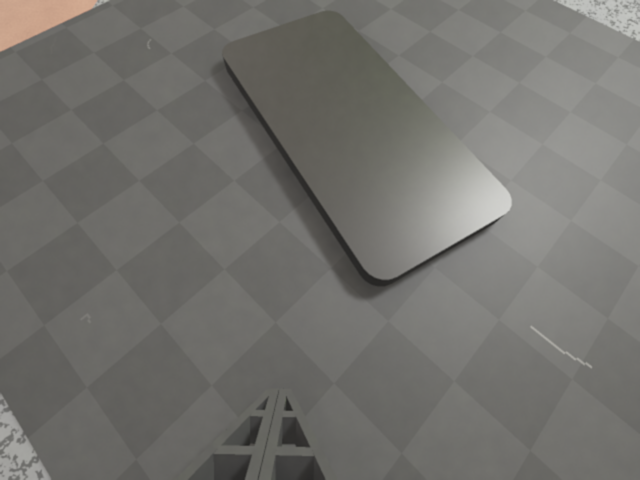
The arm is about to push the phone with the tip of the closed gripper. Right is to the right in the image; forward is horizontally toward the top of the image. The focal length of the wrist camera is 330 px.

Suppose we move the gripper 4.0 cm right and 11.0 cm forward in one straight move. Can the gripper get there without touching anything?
No

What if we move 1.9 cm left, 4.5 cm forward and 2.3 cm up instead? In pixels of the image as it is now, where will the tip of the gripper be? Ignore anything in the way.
(215, 230)

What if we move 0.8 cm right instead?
(305, 396)
